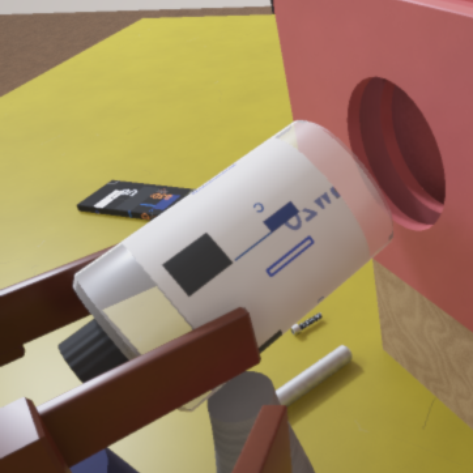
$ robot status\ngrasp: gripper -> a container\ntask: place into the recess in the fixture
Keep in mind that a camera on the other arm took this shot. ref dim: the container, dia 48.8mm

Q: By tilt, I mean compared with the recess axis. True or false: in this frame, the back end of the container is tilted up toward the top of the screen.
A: False
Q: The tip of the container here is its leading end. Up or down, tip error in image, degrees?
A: Up 14°
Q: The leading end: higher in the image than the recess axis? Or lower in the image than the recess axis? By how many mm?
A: Lower, 1.8 mm
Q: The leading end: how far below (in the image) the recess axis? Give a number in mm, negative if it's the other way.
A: 1.8
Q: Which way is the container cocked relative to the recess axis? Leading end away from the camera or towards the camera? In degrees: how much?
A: Towards, 7 deg
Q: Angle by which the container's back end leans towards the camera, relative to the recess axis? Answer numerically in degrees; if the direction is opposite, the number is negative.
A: -7
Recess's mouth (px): (392, 156)
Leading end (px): (345, 181)
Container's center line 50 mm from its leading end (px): (215, 281)
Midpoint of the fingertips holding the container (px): (212, 286)
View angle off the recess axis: 59 deg
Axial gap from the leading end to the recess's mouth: 19.2 mm
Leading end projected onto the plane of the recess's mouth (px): (392, 161)
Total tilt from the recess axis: 16 deg
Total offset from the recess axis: 2.1 mm
